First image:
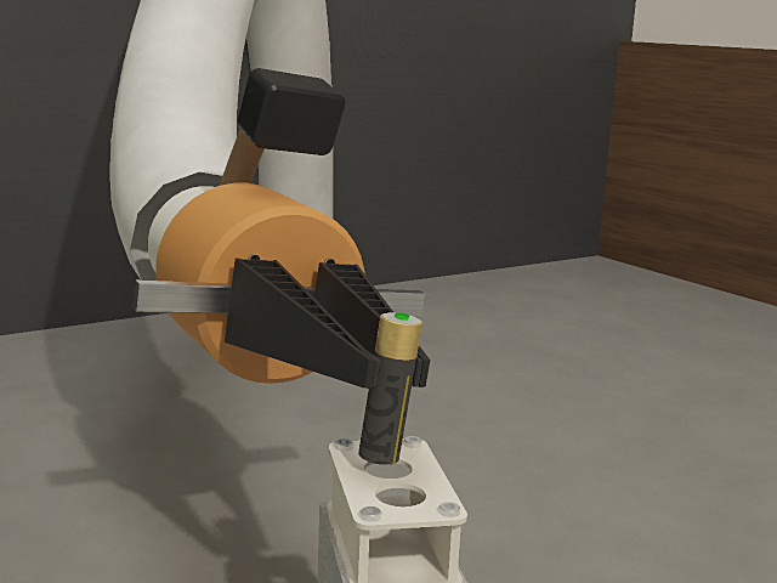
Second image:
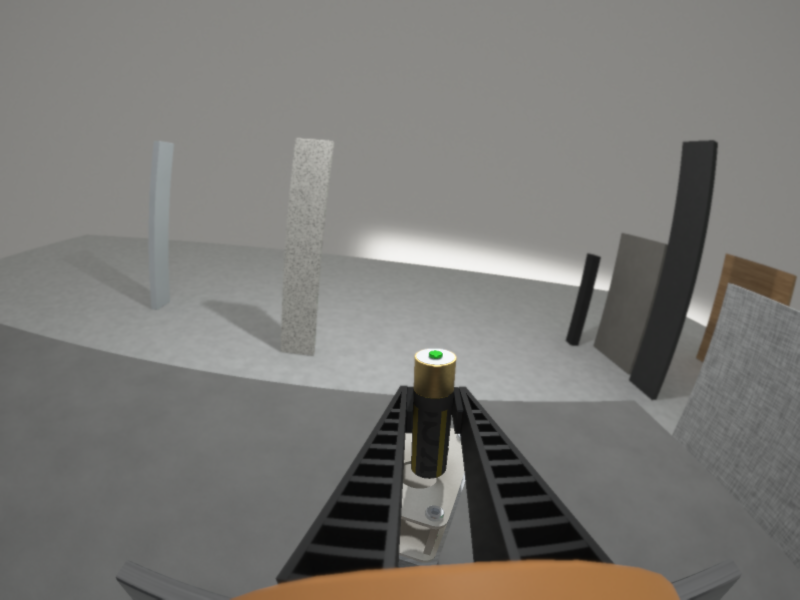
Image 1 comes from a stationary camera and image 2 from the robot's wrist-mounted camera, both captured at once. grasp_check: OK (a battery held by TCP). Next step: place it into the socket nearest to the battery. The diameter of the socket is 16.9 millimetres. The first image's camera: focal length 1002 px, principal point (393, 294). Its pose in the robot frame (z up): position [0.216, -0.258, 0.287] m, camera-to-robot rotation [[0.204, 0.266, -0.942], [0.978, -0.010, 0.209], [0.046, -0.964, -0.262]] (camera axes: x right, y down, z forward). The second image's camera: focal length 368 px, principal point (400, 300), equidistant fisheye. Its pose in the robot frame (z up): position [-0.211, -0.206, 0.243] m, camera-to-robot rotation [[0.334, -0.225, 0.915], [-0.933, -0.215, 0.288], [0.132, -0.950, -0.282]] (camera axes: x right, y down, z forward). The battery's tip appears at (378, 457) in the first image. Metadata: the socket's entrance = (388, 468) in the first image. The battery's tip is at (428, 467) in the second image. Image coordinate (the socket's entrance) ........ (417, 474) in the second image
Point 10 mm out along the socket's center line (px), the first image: (389, 441)
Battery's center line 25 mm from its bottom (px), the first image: (389, 388)
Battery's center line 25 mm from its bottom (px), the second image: (432, 417)
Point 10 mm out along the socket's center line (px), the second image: (421, 456)
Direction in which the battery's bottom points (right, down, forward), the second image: [-0.01, 0.96, 0.27]
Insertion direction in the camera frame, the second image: [-0.13, 0.95, 0.28]
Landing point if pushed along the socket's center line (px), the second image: (426, 475)
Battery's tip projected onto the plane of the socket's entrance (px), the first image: (378, 469)

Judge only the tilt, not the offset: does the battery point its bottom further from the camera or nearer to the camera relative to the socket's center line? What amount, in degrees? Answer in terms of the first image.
2.8° nearer

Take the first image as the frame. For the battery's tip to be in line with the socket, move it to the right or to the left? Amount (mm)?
3.5 mm right
